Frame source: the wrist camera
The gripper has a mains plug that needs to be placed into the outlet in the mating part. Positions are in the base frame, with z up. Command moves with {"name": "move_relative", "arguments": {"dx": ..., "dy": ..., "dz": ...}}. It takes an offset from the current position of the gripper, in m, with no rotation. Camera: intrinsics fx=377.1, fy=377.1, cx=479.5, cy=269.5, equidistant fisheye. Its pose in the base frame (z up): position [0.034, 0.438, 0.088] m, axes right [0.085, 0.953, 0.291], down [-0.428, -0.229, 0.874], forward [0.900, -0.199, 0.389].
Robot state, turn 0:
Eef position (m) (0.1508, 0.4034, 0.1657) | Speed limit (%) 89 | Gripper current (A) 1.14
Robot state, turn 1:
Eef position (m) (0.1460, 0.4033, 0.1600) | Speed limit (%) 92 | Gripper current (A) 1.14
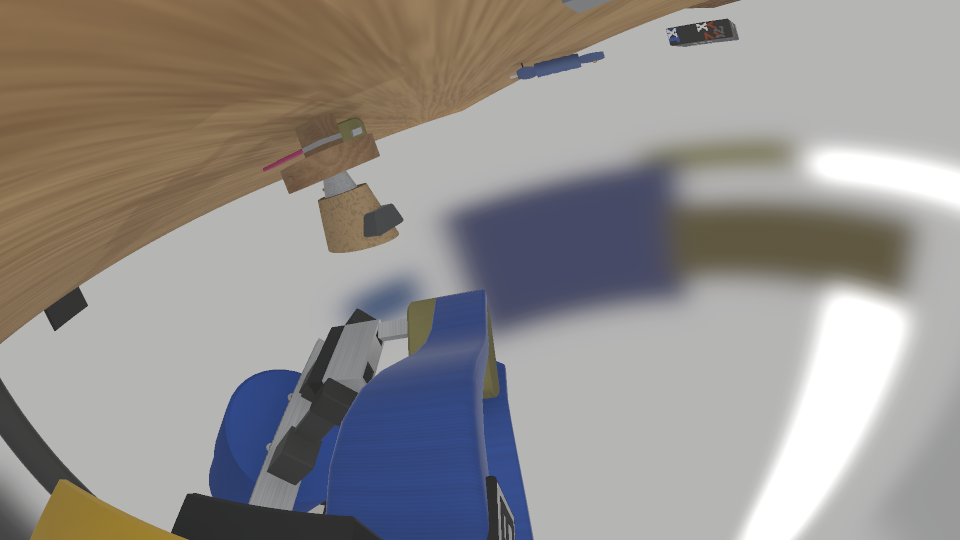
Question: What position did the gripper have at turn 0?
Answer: (0.1508, 0.4034, 0.1657)

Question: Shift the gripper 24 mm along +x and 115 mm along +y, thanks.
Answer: {"name": "move_relative", "arguments": {"dx": 0.0240, "dy": 0.1150, "dz": 0.0000}}
